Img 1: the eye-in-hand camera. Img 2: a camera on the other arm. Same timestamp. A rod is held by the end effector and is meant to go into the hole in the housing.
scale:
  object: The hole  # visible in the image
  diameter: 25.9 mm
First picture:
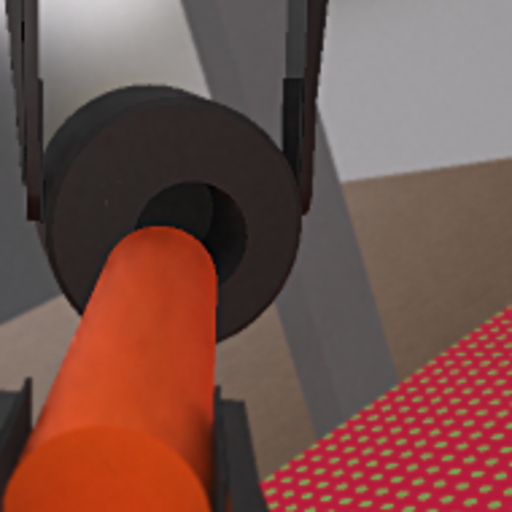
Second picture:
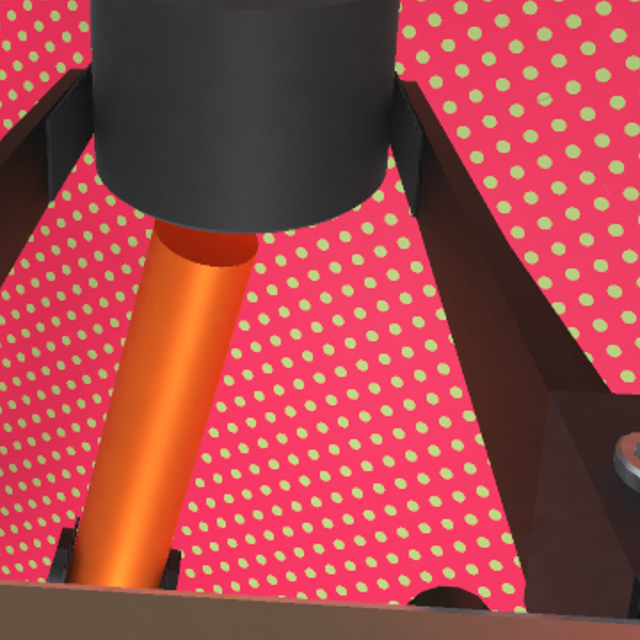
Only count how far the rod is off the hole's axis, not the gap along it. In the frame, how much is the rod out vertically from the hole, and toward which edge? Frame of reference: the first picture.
4 mm, toward the bottom edge
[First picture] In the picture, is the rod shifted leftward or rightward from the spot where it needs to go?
It's shifted leftward.
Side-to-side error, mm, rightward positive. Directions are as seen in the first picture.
-11 mm
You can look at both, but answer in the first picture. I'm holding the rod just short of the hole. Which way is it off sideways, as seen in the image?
Left.
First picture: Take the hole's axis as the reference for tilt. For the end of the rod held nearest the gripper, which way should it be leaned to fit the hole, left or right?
right
